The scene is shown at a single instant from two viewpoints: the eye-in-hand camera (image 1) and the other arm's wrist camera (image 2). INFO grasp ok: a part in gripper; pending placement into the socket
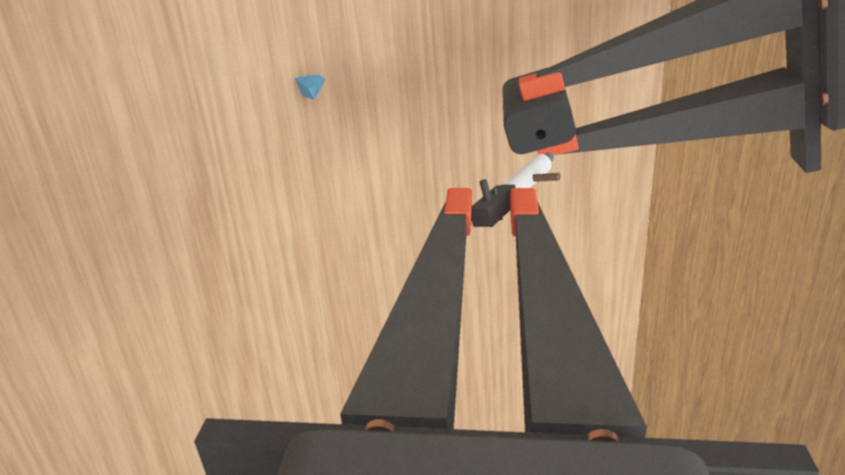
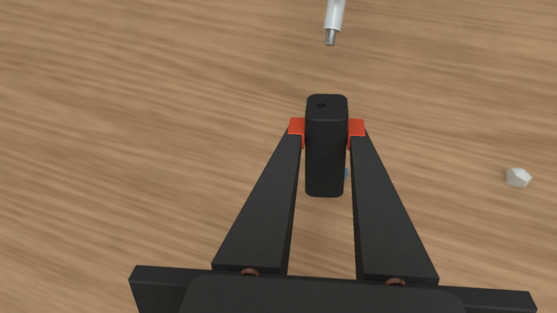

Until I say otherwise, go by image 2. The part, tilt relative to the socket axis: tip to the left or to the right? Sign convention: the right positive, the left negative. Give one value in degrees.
-8

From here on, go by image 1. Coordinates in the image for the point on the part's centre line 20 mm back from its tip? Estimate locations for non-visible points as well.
(523, 179)

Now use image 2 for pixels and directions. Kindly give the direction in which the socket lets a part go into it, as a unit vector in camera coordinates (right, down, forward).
[0.04, 0.84, 0.55]

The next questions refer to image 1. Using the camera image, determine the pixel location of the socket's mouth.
(540, 134)

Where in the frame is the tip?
(549, 157)

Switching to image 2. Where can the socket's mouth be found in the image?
(320, 105)

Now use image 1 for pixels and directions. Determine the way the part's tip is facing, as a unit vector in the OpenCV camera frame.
[0.56, -0.46, 0.68]

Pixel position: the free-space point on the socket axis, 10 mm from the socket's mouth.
(542, 145)

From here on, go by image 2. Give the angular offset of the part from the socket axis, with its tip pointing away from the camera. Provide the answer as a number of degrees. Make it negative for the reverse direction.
-28

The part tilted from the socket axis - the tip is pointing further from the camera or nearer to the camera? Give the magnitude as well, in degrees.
Nearer, 28°

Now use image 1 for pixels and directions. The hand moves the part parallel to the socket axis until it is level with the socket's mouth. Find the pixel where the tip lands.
(543, 126)

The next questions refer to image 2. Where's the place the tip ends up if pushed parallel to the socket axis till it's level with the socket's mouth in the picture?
(327, 107)

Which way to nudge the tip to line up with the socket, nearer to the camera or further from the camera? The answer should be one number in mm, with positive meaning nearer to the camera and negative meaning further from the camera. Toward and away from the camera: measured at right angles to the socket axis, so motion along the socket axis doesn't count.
-1.9

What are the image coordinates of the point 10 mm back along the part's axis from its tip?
(333, 19)

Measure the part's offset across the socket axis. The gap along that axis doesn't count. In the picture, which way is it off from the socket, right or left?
right

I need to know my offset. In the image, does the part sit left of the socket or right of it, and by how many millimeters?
Right of it, 2.8 mm

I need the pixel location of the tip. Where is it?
(329, 45)

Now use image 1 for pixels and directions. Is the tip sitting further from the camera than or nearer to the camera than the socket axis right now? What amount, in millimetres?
Nearer, 2.9 mm

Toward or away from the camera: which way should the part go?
Away from the camera

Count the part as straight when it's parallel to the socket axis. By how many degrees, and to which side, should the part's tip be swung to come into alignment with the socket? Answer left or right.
28 degrees, left

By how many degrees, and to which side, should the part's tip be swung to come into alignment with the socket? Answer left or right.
28 degrees, left
